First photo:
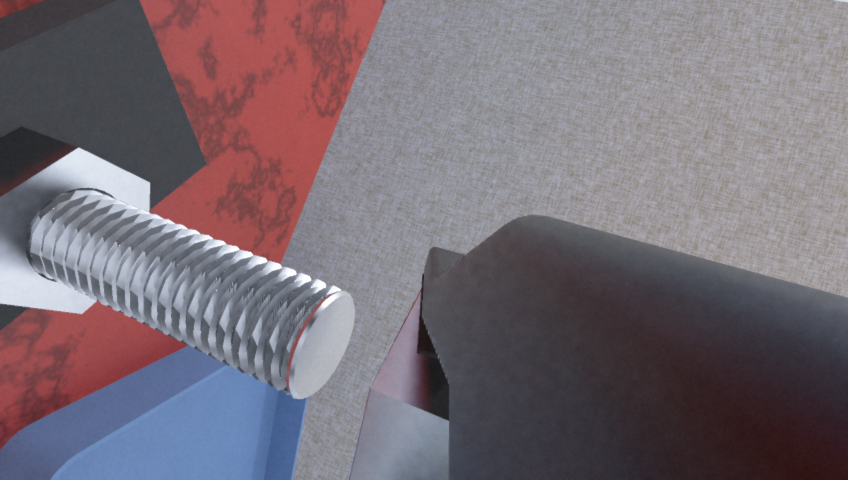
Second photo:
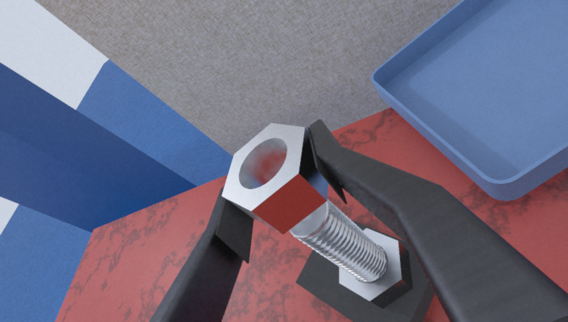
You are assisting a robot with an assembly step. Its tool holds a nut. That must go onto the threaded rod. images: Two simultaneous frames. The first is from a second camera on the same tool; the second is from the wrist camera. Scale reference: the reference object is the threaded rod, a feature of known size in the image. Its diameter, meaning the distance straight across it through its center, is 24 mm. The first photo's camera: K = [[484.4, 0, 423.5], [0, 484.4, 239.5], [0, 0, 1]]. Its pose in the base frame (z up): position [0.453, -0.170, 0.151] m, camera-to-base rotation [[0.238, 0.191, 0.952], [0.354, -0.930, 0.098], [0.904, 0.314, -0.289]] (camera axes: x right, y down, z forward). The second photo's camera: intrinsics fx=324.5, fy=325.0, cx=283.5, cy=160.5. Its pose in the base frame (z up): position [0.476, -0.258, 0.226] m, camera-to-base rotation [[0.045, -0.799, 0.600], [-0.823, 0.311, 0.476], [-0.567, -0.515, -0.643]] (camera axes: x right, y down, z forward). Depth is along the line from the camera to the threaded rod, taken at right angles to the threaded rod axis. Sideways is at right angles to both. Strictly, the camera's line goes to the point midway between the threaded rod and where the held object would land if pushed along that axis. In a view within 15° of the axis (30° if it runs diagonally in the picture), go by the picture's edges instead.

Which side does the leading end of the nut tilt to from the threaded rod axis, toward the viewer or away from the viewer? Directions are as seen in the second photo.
toward
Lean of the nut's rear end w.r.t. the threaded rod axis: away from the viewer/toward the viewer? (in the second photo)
away
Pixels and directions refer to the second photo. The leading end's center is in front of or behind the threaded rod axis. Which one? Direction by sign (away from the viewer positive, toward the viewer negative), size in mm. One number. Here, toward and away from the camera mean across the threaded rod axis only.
+2
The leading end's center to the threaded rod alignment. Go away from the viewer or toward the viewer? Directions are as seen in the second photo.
toward
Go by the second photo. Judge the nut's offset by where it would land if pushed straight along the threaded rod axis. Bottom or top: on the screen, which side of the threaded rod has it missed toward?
top
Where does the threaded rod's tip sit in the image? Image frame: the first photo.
[327, 345]
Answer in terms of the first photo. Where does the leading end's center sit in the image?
[398, 381]
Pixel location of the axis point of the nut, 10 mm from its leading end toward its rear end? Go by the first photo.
[443, 400]
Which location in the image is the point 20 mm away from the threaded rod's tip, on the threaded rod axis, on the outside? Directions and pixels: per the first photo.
[415, 384]
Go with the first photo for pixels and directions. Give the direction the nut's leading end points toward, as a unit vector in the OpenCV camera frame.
[-0.92, -0.31, 0.23]
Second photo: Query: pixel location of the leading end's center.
[290, 188]
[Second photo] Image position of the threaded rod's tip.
[305, 213]
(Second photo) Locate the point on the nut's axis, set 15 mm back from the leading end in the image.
[270, 169]
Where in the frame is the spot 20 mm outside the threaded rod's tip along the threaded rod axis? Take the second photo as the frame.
[281, 194]
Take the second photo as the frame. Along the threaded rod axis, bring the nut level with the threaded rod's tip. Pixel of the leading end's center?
[309, 203]
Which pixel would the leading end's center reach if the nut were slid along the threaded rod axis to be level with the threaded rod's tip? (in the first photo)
[333, 352]
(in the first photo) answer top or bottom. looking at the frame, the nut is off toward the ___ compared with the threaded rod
bottom
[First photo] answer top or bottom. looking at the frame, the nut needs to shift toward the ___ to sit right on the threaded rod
top
